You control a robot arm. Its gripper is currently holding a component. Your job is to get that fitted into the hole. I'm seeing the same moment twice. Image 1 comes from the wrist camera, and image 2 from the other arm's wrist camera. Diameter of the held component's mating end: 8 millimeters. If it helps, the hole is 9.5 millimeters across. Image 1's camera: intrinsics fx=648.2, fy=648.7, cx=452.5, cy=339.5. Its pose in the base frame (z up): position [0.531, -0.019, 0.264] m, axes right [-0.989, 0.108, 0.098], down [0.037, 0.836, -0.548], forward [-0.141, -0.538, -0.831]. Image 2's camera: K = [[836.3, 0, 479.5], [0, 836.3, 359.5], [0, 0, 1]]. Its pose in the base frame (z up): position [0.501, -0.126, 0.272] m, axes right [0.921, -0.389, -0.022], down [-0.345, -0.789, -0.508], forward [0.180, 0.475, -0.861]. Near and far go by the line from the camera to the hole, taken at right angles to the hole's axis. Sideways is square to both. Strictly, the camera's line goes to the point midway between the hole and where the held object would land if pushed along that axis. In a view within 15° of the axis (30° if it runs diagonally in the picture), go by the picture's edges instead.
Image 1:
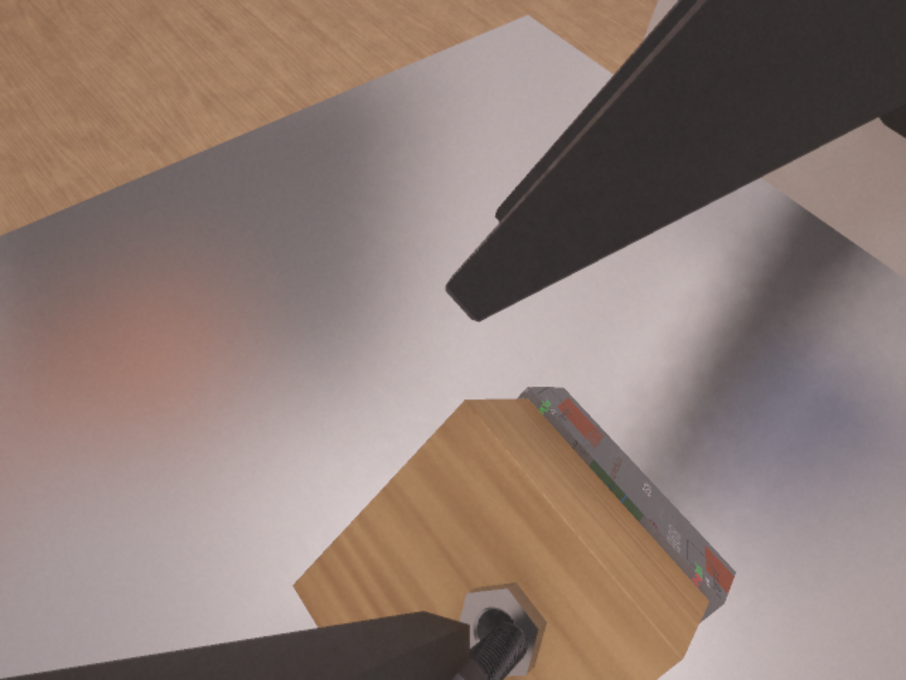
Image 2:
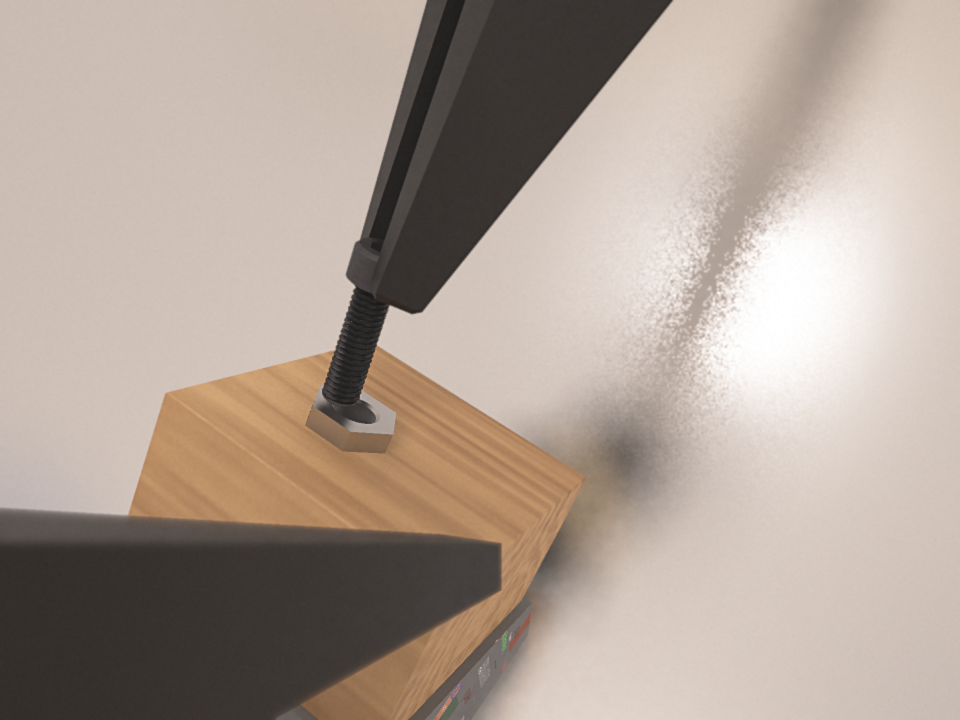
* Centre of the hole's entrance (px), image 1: [495, 633]
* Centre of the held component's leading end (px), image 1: [510, 641]
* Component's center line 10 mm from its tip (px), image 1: [493, 658]
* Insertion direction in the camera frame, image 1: [0.47, 0.07, 0.88]
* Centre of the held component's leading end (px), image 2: [339, 397]
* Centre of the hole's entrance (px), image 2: [356, 409]
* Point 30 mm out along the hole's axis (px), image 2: [406, 283]
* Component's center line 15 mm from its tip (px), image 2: [359, 335]
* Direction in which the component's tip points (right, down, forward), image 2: [-0.33, 0.85, 0.40]
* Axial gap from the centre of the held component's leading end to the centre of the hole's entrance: 1.7 mm
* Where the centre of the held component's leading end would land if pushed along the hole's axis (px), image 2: [337, 404]
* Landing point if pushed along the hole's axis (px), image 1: [513, 638]

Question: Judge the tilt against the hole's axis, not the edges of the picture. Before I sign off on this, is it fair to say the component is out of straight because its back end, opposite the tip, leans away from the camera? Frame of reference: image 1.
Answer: No

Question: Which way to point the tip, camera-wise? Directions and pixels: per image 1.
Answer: Toward the camera.

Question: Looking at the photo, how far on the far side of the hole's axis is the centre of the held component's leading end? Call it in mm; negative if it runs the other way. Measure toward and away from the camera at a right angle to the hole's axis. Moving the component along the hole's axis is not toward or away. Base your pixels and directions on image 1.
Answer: -2.8

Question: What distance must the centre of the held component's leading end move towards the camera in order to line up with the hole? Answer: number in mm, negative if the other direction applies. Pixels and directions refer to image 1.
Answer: -2.8
